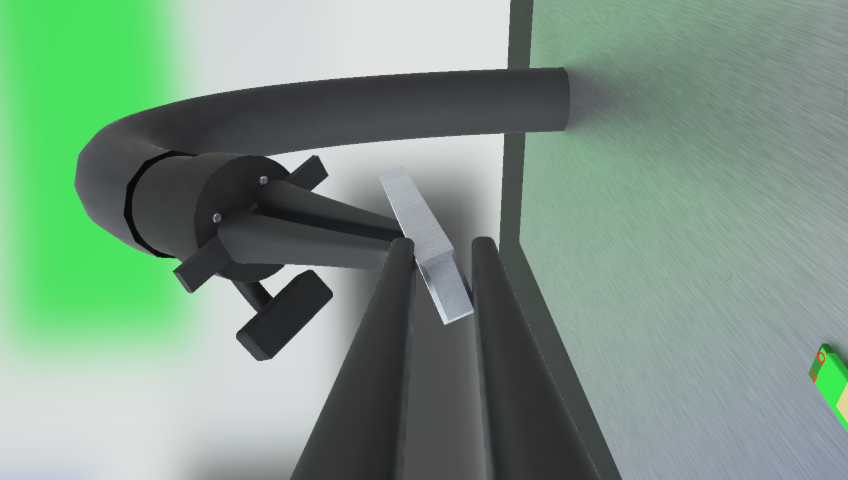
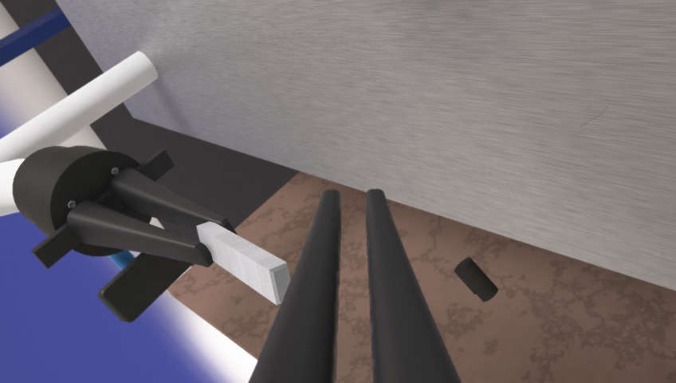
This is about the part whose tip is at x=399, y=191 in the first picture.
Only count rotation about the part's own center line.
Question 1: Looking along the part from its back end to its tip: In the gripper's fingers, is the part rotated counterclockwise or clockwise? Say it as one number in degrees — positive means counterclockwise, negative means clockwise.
20

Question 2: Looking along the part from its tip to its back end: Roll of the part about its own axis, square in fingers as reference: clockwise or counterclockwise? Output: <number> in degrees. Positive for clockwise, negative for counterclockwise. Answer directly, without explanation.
20

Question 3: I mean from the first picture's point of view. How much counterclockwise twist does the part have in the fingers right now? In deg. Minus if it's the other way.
20

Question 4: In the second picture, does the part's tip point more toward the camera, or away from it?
toward

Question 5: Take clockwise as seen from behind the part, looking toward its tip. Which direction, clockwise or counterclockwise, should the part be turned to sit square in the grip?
clockwise
